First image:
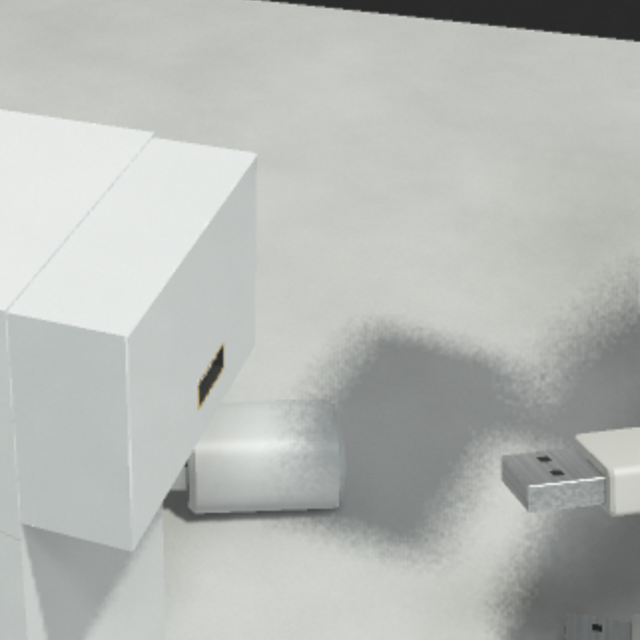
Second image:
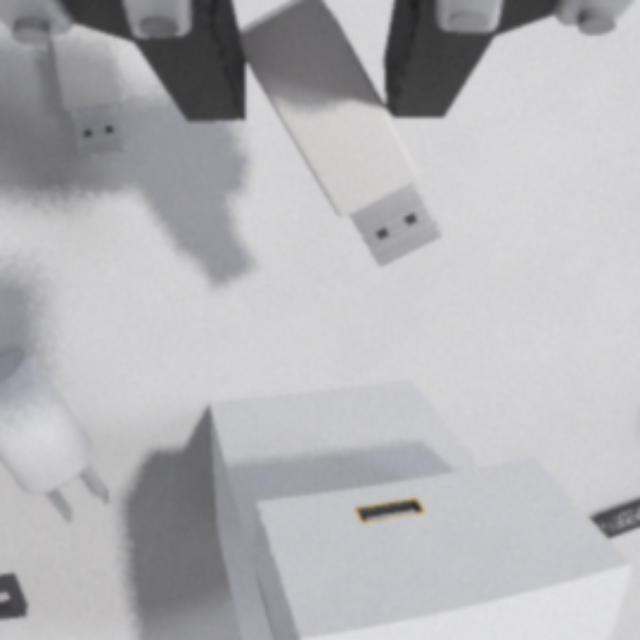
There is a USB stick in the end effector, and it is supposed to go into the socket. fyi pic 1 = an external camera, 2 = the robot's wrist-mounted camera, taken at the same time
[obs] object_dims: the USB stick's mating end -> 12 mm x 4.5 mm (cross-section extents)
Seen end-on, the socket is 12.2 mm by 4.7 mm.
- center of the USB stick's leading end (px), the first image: (514, 484)
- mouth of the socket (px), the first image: (211, 375)
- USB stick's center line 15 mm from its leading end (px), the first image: (610, 472)
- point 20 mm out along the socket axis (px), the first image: (330, 400)
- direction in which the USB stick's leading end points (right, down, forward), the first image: [-0.99, 0.11, -0.04]
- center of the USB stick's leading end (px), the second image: (409, 247)
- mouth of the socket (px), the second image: (390, 510)
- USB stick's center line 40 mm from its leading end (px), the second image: (294, 43)
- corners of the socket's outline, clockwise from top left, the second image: (355, 508), (416, 498), (424, 512), (362, 522)
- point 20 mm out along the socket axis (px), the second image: (395, 420)
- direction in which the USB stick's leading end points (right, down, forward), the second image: [0.50, 0.79, 0.35]
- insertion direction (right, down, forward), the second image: [0.01, 0.96, 0.28]
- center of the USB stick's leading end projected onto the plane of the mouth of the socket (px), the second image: (396, 490)
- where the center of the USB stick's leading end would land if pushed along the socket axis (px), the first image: (204, 416)

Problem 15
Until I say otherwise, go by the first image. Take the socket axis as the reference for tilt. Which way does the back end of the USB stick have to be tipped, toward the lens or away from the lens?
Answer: Toward the lens

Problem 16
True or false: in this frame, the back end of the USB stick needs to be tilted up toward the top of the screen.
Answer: False

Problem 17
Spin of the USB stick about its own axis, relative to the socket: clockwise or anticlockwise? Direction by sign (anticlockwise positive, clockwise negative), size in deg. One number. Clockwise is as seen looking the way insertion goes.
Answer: -14
